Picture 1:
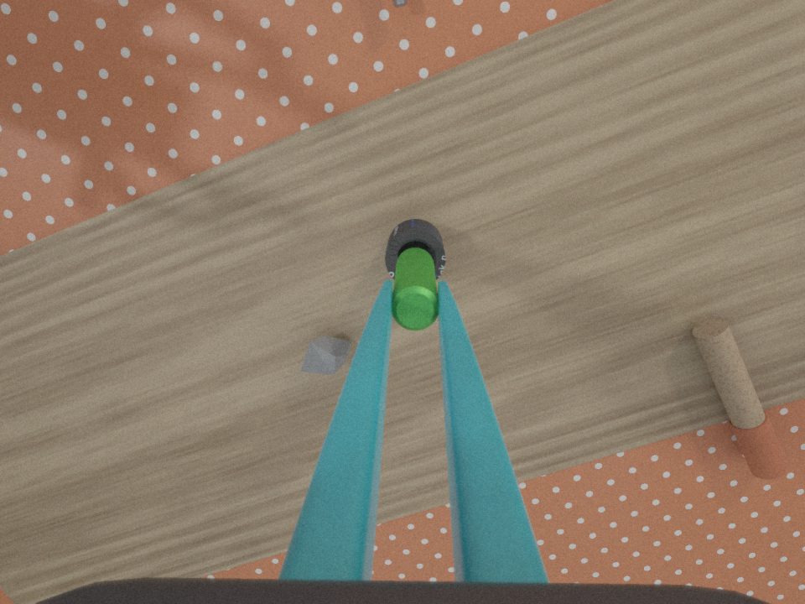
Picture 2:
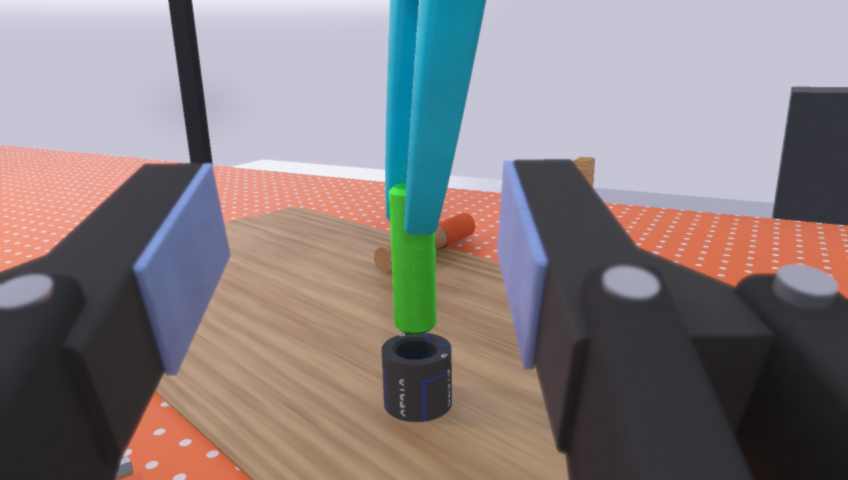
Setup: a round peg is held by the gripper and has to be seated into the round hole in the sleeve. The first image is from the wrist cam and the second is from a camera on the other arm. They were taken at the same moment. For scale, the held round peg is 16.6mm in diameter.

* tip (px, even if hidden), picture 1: (415, 264)
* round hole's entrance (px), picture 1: (415, 259)
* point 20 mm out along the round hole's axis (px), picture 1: (415, 272)
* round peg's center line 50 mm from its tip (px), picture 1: (415, 304)
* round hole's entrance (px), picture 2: (416, 347)
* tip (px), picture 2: (415, 327)
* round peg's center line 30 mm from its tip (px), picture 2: (413, 255)
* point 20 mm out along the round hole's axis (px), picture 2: (415, 301)
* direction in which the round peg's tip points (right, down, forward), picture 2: [0.03, 0.96, 0.29]
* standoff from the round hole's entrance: 0.0089 m
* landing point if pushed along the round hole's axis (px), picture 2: (416, 347)
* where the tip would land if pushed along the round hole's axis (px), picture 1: (415, 259)

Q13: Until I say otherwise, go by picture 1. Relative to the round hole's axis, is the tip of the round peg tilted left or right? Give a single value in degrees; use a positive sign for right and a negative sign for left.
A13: 0

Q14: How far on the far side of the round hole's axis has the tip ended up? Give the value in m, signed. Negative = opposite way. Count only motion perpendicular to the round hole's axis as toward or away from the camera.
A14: -0.0001
